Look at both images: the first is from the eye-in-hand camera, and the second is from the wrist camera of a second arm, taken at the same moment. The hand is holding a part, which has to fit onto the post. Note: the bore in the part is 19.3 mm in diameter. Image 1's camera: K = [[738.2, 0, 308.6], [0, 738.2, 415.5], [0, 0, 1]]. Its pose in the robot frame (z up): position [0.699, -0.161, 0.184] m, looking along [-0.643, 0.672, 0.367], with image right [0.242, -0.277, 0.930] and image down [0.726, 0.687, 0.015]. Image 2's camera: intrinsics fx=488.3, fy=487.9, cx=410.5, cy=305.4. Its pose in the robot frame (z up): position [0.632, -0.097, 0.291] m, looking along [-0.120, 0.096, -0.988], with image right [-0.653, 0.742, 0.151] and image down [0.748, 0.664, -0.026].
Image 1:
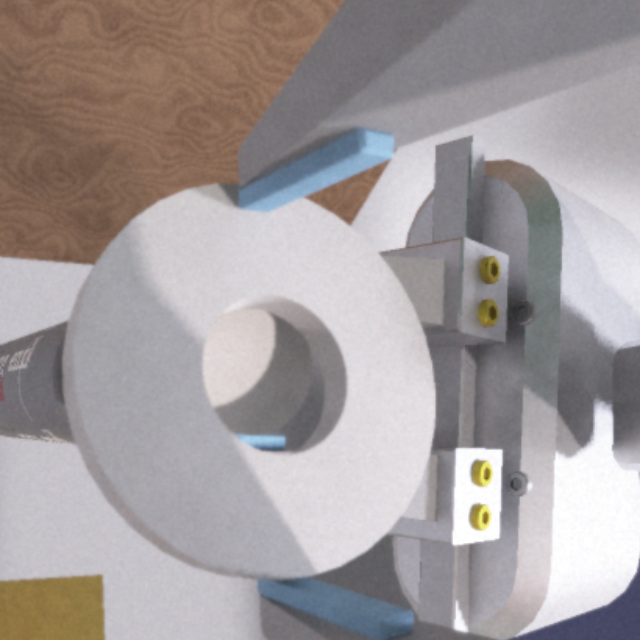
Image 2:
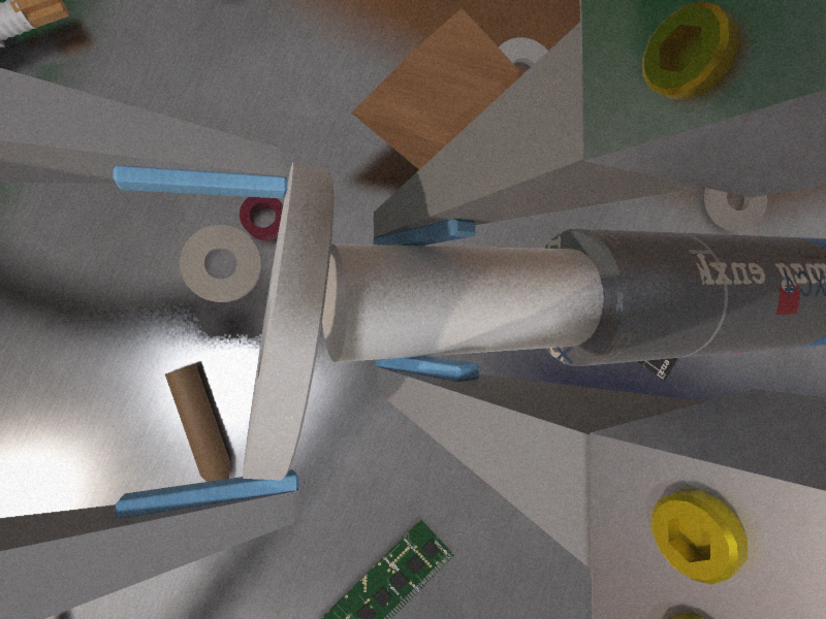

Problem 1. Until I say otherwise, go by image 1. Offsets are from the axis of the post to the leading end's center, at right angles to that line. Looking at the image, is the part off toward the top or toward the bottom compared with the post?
It's off toward the bottom of the image.

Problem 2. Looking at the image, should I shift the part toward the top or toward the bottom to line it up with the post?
Shift it toward the top of the image.

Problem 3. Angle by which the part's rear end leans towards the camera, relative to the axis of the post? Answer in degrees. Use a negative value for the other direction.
2

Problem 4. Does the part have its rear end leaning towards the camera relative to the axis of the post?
yes

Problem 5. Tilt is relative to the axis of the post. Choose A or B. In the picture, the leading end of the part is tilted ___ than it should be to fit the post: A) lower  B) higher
A

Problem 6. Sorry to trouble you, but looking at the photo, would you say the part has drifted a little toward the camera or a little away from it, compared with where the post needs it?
toward

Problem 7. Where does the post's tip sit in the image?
x=252, y=364

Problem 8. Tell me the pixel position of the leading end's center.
x=258, y=383

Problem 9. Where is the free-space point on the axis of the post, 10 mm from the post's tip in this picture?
x=294, y=359

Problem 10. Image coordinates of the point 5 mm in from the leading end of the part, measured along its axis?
x=277, y=374

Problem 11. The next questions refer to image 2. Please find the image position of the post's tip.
x=332, y=303

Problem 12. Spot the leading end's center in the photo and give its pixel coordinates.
x=302, y=321

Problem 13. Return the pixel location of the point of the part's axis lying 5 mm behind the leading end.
x=270, y=317

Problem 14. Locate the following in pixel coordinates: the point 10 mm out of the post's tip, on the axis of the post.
x=267, y=304

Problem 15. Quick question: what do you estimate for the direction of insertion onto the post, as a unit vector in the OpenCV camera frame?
[0.93, -0.02, 0.36]

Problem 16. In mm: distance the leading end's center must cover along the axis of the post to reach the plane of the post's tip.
5 mm

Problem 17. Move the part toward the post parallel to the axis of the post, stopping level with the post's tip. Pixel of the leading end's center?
x=330, y=320

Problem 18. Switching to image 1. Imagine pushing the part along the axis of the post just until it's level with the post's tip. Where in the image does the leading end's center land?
x=241, y=384

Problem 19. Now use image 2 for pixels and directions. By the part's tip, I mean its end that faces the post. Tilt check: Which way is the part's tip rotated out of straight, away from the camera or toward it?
The tip is rotated 4° toward the camera.

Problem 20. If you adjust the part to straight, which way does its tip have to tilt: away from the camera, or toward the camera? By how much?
Away from the camera, 4 degrees
